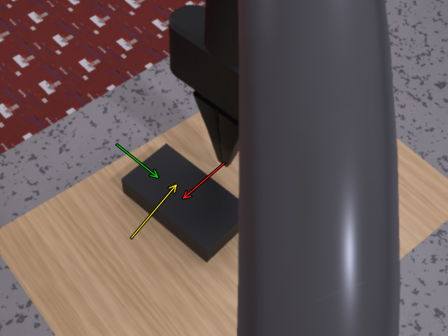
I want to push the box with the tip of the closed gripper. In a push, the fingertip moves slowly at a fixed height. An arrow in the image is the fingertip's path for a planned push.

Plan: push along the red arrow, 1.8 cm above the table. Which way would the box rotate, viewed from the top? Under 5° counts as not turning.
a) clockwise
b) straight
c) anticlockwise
b
